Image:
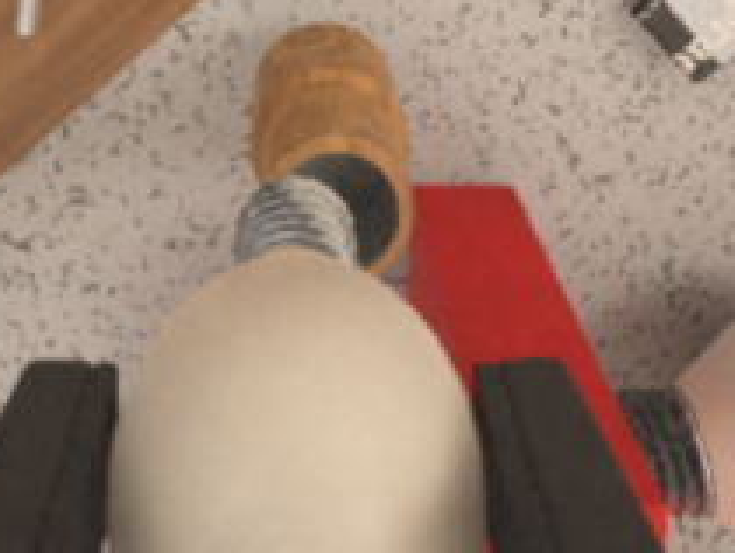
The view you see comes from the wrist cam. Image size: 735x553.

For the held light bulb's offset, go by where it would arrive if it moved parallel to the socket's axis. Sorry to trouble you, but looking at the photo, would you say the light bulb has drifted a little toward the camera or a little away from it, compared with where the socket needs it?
away
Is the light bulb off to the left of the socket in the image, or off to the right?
It's off to the left.
